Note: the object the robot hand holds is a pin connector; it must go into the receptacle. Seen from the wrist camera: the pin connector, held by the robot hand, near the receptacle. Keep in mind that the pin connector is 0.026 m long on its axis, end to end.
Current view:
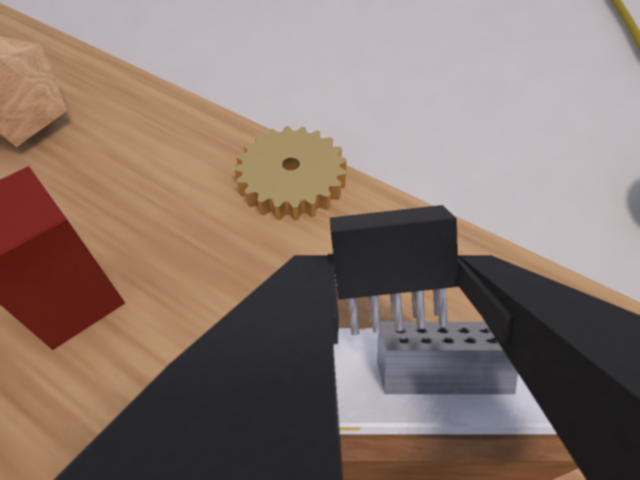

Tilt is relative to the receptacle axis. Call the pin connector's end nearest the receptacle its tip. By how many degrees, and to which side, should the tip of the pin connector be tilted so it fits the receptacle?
6° to the left
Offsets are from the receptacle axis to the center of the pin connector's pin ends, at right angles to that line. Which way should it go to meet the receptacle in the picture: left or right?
Right
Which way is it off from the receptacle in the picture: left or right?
Left
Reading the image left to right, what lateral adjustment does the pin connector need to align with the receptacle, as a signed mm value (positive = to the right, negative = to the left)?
+11.2 mm
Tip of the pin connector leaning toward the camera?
No
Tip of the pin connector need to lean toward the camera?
Yes
